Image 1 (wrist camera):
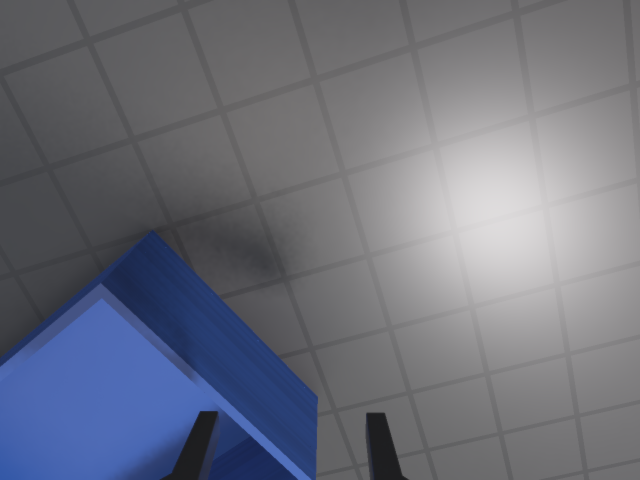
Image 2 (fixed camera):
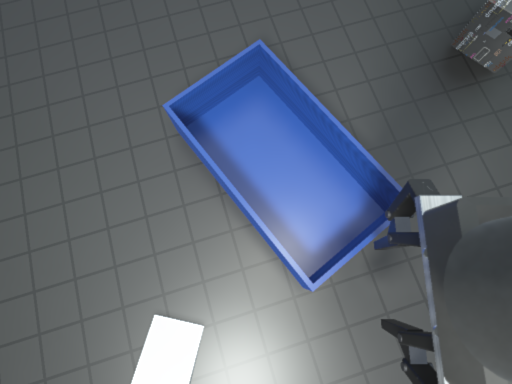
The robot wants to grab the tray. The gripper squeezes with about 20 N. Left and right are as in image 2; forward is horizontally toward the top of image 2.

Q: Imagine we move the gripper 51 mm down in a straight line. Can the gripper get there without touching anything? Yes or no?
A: No
